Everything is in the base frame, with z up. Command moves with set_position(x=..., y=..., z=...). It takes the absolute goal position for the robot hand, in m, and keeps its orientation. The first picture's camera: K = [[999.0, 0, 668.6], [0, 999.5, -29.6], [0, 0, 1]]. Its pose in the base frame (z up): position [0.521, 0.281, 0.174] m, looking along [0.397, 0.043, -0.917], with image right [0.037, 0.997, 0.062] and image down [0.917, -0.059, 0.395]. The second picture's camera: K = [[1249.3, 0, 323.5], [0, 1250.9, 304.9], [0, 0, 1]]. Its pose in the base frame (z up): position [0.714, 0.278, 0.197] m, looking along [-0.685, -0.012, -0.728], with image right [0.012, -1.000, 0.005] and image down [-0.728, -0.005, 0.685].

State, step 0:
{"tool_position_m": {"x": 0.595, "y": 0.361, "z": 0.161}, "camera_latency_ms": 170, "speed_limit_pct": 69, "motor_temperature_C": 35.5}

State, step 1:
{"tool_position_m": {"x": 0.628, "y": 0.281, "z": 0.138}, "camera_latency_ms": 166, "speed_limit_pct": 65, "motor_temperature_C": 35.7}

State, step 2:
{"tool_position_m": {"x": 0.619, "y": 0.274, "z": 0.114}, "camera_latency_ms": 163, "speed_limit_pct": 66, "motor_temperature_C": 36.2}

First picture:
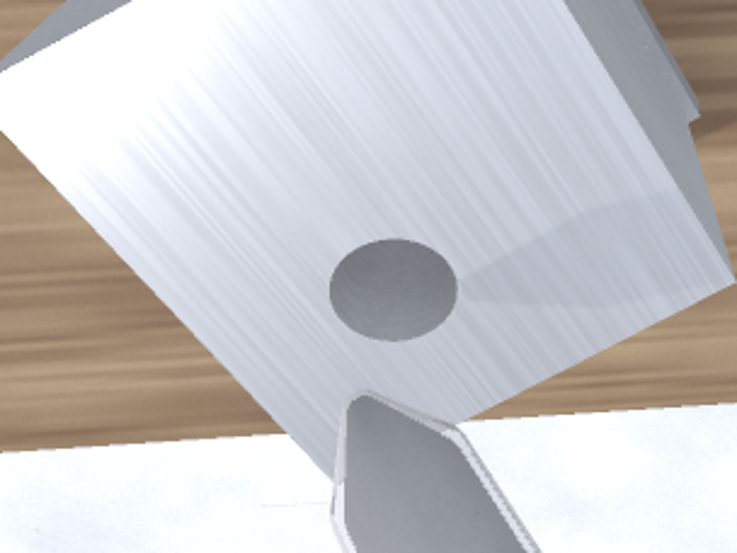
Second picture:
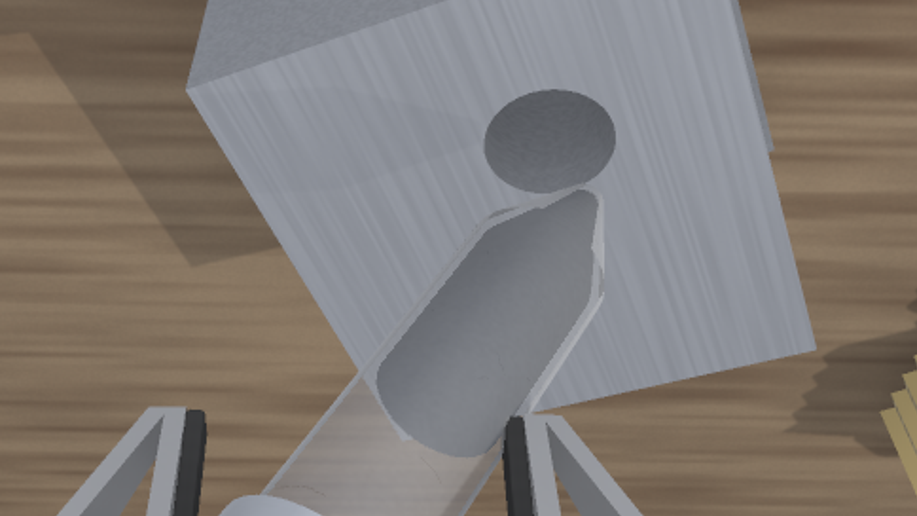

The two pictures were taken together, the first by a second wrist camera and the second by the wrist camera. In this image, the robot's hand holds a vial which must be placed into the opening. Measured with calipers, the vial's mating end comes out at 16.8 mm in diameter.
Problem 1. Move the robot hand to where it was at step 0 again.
set_position(x=0.595, y=0.361, z=0.161)
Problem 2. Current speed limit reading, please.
66%
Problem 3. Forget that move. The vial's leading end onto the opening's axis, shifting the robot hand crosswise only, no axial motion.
set_position(x=0.615, y=0.277, z=0.114)
